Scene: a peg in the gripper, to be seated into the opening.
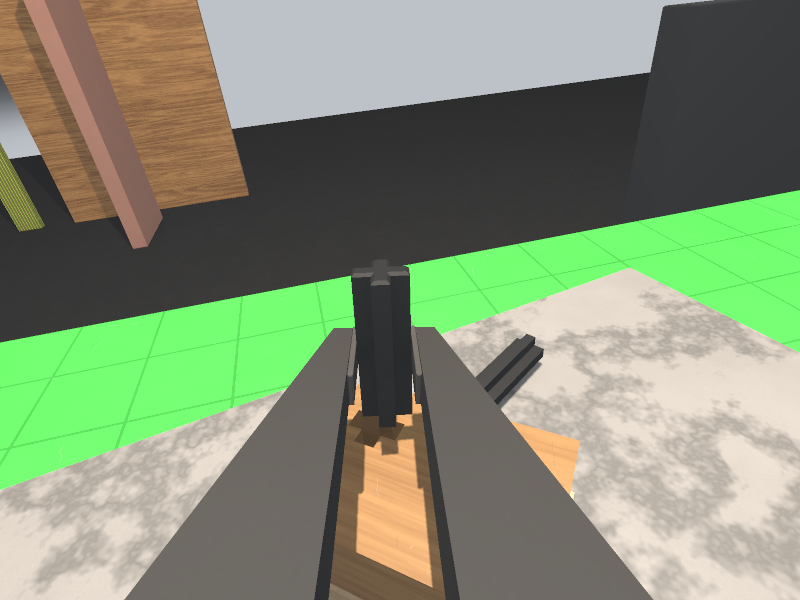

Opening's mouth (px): (376, 424)
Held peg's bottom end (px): (387, 411)
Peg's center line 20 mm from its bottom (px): (384, 359)
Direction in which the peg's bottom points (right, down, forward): [0.03, 0.88, 0.46]
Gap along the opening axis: 9.9 mm
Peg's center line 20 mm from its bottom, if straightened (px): (381, 363)
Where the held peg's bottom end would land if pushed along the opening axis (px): (390, 433)

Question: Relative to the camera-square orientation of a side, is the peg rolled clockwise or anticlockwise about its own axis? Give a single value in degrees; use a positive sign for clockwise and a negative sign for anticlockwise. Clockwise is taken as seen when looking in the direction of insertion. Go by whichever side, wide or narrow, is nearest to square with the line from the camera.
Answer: 1

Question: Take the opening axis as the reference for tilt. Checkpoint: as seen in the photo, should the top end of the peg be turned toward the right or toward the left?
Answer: left

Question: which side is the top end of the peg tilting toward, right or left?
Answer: right

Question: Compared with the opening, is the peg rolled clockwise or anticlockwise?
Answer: Anticlockwise

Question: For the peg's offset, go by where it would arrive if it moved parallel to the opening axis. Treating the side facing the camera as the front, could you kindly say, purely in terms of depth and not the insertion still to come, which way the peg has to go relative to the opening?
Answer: Toward the back

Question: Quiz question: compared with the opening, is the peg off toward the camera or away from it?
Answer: Toward it

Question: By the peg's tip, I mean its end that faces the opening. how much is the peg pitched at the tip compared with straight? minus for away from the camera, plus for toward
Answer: +5°
